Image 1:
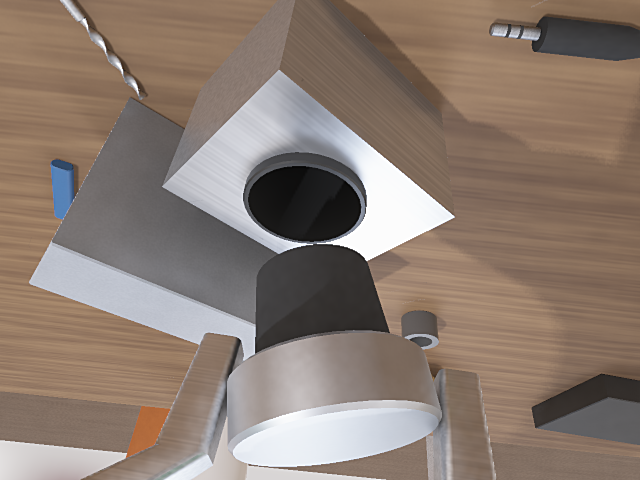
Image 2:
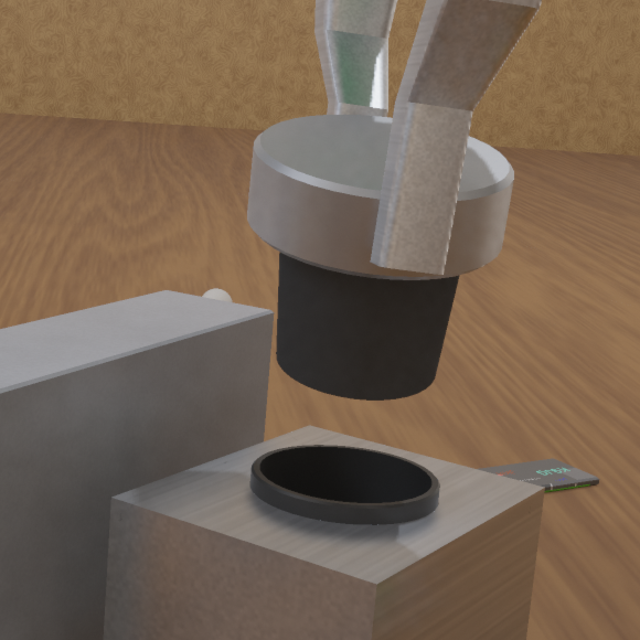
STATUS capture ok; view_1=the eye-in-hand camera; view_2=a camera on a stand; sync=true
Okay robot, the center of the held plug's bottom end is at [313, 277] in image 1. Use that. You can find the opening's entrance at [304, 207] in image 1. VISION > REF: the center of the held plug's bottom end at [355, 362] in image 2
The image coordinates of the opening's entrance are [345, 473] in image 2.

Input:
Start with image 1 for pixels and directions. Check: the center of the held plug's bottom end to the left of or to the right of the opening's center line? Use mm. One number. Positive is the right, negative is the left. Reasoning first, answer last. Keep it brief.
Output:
Leading end at [313, 277], opening at [304, 207]
Gap along the axis ≈ 22.0 mm
Pushed straight in, it lands at [320, 211]
Its miss has a component of 15.9 px to the right
Scale that way ≈ 3.59 px/mm
Offset = 15.9 / 3.59 = 4.4 mm
So: 4.4

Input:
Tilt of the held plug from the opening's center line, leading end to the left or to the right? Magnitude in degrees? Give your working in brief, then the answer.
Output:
Leading end at [313, 277]
30 mm back along its center line: [330, 396]
If it were straight, that would be at [300, 396]
The difference has a component of 29.8 px to the right
At about 4.72 px/mm, that's 29.8 / 4.72 = 6.3 mm
Its back end leans asin(6.3 / 30) = 12° that way, so its leading end points to the left
So: 12 degrees left

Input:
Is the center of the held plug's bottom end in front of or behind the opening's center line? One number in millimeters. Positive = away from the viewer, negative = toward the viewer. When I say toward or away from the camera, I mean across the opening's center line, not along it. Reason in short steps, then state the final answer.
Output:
Image 1: leading end at [313, 277], opening at [304, 207]
Image 2: leading end at [355, 362], opening at [345, 473]
Let g be the gap along the axis, d the offset away from image 1's camera, and s the offset to the right in image 1
s ≈ 4.4 mm
In image 1 it looks 17.0 mm out along the axis: 0.76 g + 0.65 d - 0.01 s = 17.0
In image 2 it looks 0.0 mm across the axis (right is positive): -0.99 d + 0.15 s = 0.0
Solving: g = 21.9 mm, d = 0.7 mm
So: 0.7
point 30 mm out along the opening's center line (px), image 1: [291, 301]
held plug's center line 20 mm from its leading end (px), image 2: [369, 257]
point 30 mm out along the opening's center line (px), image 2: [360, 313]
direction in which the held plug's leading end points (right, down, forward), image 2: [-0.08, 0.91, 0.41]
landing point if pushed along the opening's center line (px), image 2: [344, 481]
